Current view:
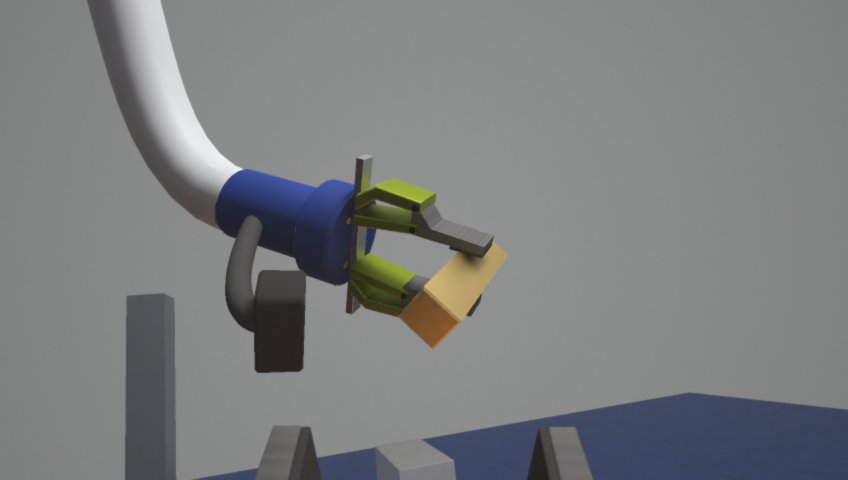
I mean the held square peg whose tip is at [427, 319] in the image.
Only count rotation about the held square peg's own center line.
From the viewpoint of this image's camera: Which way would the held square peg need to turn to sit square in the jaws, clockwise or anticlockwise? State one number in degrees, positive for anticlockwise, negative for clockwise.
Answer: 29

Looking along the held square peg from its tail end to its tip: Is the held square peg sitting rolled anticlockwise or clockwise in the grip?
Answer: Anticlockwise

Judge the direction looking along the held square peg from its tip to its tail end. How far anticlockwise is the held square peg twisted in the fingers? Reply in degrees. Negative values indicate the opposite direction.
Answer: -29
